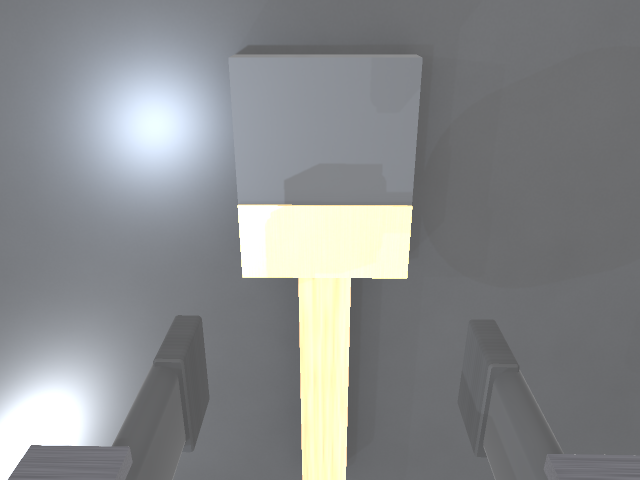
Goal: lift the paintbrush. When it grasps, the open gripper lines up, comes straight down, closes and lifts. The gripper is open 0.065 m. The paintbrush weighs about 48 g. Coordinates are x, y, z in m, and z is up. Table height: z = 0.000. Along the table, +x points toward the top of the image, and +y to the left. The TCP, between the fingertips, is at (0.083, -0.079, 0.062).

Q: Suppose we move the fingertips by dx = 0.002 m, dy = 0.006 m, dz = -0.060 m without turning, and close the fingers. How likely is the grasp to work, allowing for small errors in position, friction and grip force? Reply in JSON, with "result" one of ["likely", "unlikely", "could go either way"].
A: {"result": "could go either way"}
